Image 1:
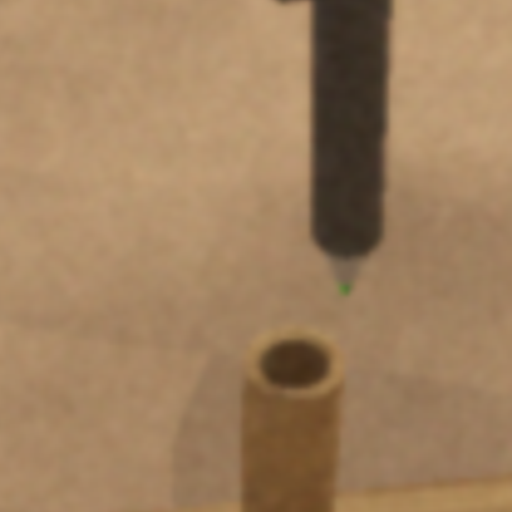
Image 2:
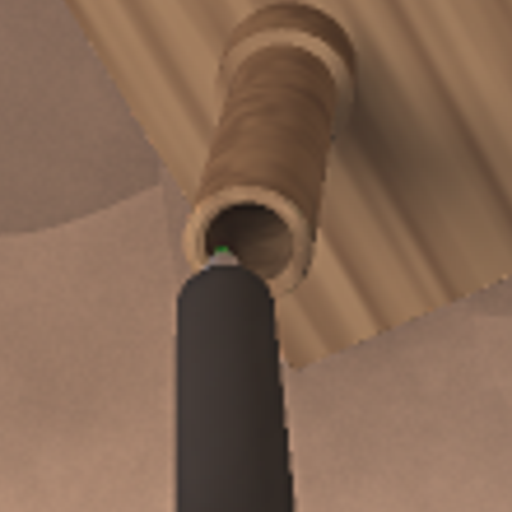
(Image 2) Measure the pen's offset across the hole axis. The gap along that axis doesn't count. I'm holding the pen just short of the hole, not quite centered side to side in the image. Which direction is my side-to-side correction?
Rightward.
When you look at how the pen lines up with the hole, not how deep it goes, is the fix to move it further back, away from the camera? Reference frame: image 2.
Yes
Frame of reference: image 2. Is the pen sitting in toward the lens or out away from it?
in
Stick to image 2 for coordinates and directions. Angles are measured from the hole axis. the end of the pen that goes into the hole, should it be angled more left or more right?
right
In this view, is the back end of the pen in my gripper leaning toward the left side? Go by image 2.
No
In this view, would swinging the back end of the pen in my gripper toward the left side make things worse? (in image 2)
No
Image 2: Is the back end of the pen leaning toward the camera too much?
Yes
